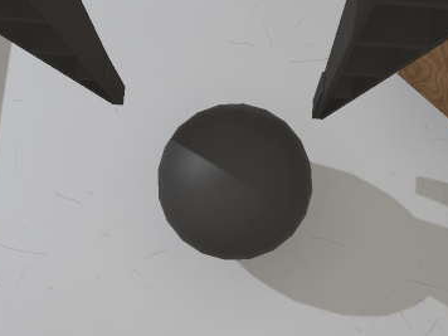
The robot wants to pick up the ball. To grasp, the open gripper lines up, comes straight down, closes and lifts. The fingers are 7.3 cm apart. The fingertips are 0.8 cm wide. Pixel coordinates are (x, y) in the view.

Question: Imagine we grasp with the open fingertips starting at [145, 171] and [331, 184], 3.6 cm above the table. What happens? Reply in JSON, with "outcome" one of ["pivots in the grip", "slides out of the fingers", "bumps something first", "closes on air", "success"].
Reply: {"outcome": "success"}
